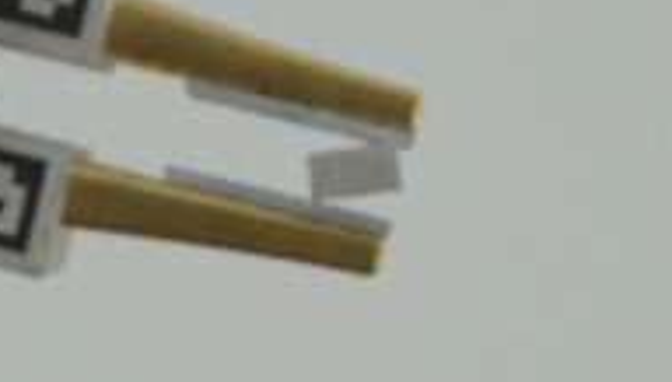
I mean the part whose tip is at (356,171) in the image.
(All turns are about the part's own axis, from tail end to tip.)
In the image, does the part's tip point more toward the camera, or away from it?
toward

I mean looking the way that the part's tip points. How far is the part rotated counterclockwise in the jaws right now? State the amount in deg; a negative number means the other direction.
-22

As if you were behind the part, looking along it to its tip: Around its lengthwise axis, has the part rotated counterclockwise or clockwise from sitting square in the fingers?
clockwise

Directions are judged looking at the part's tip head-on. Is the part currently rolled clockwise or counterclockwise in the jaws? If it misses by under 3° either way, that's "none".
counterclockwise
